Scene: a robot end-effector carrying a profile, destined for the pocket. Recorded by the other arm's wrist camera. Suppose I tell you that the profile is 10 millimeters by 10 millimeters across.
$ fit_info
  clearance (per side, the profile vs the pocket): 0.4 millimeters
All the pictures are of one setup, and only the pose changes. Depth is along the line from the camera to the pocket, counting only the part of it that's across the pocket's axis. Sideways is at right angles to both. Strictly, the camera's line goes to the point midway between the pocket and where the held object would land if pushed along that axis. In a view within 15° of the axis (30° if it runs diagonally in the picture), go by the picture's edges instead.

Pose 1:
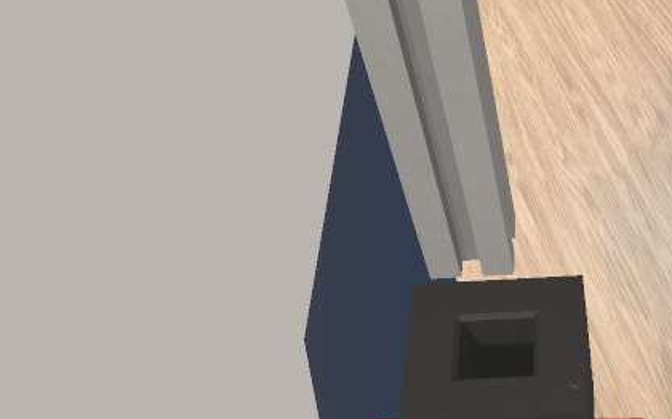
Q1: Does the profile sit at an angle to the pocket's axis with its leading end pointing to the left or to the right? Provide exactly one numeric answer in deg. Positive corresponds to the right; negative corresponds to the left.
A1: 0
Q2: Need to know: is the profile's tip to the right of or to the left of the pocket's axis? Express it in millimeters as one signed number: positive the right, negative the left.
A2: +0.2
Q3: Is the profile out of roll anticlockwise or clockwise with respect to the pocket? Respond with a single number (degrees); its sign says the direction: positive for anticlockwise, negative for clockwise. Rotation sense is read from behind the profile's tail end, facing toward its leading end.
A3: 0
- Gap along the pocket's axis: 19.1 mm

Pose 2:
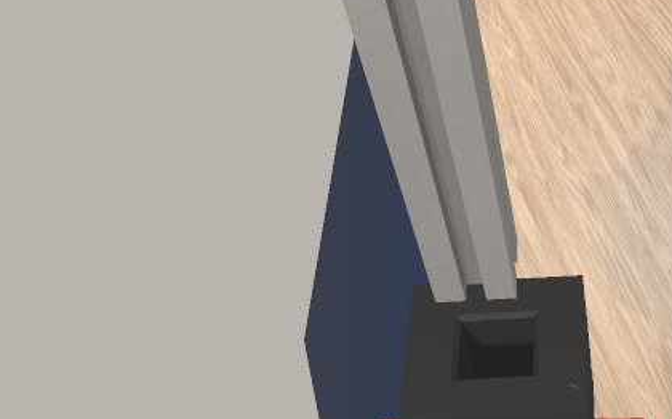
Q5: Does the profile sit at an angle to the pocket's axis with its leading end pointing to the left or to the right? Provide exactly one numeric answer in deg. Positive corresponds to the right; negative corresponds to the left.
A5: 0
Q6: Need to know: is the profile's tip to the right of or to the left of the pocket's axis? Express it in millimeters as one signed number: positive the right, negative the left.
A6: 0.0
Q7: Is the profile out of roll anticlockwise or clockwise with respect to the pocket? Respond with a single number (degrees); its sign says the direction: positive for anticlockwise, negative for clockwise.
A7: 0
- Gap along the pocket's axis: 14.8 mm

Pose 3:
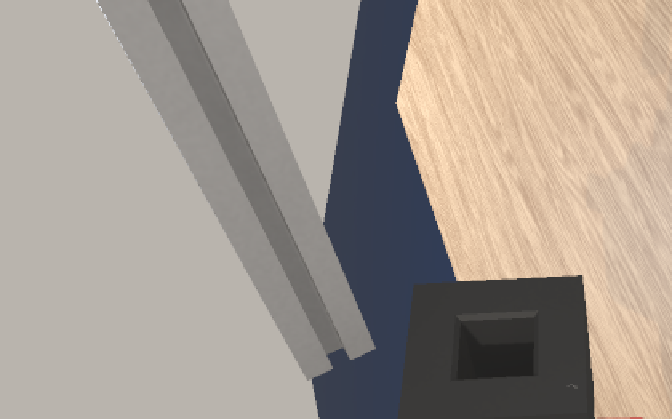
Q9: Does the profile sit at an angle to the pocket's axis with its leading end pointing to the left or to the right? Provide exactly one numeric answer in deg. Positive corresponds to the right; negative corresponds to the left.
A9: 0
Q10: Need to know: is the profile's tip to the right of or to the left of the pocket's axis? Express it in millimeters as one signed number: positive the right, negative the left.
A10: -21.5
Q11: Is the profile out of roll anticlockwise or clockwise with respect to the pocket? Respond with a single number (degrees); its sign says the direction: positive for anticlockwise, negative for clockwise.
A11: +30
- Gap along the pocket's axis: 1.8 mm

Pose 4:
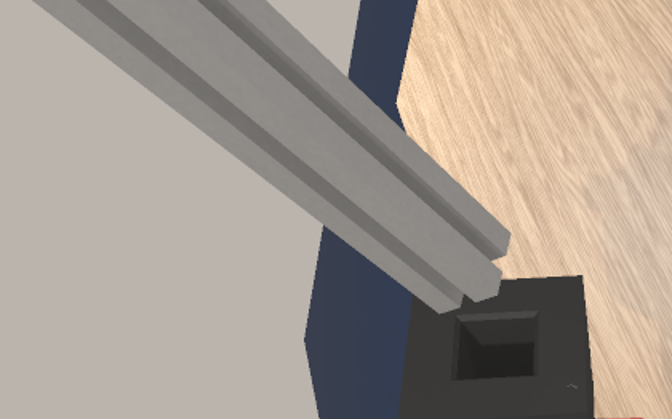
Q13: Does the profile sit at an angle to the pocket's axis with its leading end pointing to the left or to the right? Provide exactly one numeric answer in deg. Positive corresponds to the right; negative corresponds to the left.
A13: +30
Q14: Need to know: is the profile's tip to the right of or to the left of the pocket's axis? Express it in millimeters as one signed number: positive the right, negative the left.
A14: -0.4
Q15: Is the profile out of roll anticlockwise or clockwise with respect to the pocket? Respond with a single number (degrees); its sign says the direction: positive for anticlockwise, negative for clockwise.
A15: -11
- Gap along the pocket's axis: 12.9 mm

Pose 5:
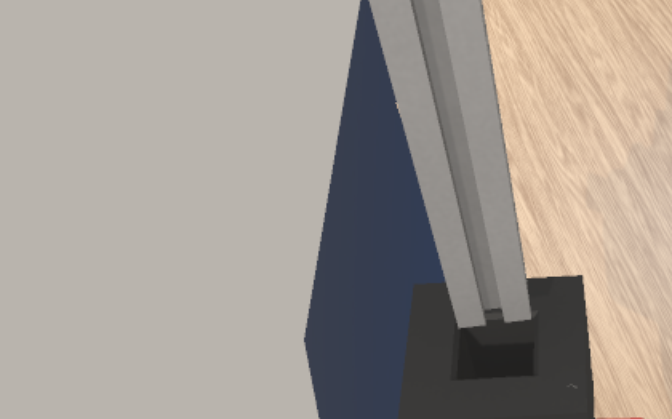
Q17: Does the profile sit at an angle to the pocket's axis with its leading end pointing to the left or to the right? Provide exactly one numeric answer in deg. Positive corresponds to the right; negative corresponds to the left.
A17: -1
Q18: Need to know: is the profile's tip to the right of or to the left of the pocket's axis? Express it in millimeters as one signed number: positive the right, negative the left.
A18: +1.1
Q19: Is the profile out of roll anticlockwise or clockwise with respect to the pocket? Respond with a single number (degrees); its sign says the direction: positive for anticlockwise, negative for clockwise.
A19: +6
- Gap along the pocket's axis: 4.9 mm
